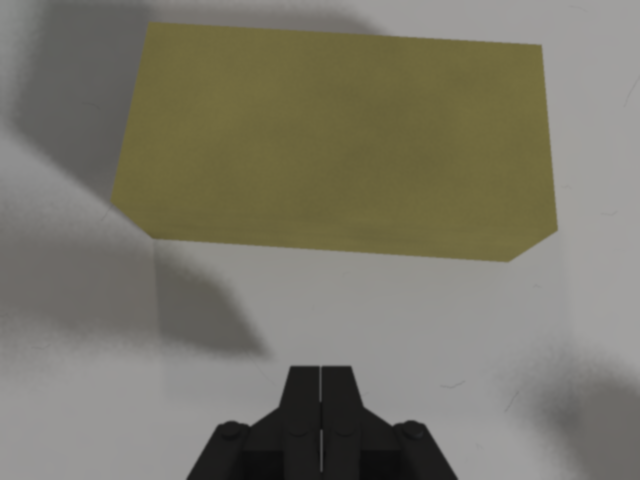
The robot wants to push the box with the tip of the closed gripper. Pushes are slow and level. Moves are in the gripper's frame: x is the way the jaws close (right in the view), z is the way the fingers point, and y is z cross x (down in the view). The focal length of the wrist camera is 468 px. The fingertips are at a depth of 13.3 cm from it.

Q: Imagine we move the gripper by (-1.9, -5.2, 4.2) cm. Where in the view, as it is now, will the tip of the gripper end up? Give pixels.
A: (260, 176)

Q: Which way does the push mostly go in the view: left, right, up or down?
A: up

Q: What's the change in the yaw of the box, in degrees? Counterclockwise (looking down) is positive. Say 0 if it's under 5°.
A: -19
